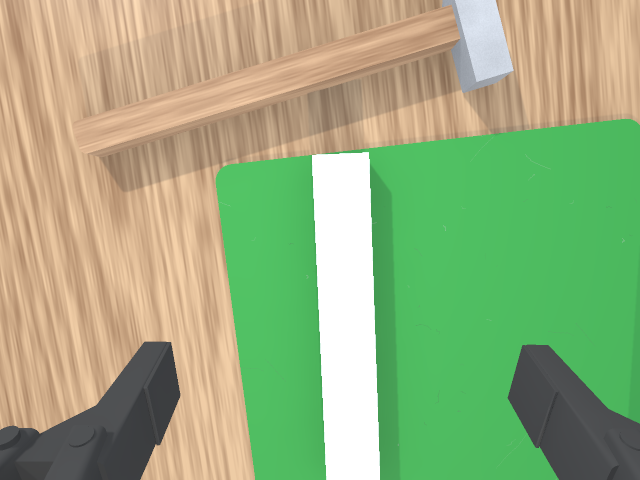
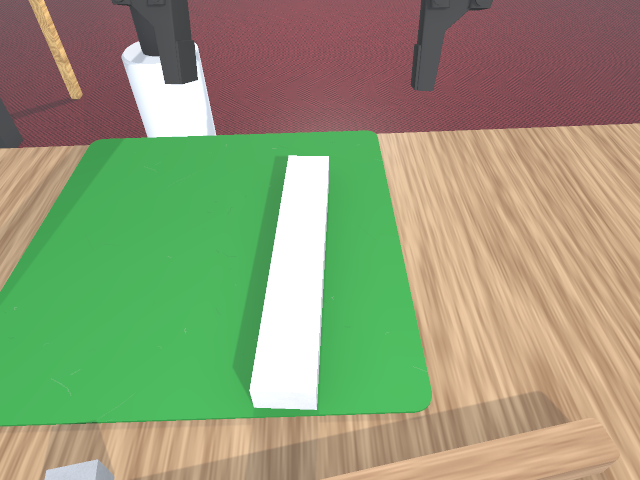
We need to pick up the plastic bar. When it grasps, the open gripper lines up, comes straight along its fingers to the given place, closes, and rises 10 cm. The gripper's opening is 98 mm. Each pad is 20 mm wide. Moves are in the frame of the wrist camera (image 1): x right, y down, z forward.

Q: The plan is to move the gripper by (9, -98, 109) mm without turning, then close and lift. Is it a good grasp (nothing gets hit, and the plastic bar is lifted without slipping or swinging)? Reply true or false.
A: false
